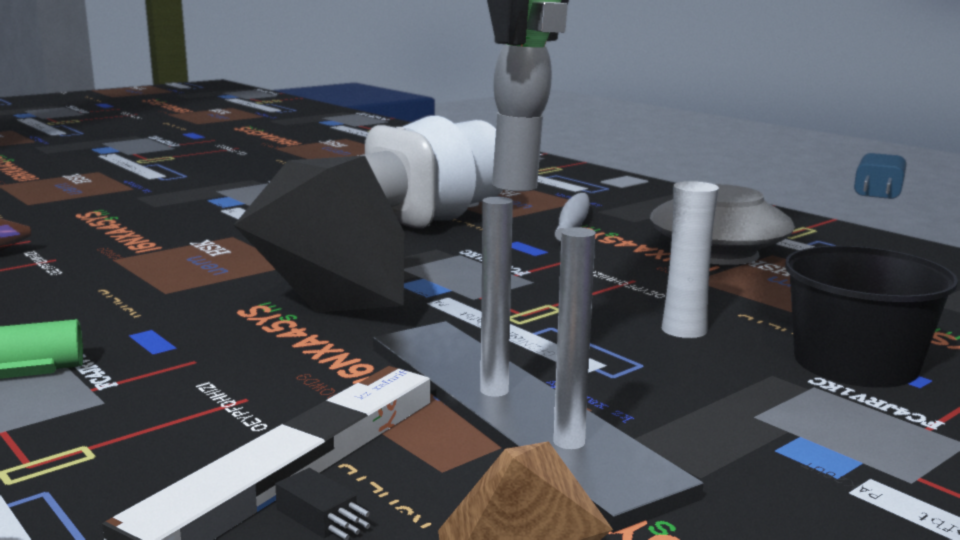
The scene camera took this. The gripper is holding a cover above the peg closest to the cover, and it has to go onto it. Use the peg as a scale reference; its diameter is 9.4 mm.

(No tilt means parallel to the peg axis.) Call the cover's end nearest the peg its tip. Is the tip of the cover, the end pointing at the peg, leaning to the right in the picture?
No

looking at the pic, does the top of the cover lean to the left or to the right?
right

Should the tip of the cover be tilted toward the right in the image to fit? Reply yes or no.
yes

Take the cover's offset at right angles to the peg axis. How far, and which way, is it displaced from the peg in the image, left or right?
5.1 mm right

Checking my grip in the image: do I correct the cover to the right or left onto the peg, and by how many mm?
Left, 5.1 mm

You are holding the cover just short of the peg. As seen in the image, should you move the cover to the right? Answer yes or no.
No

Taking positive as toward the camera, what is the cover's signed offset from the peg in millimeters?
-3.0 mm

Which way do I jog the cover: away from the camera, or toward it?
toward

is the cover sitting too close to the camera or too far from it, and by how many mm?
too far from the camera, 3.0 mm
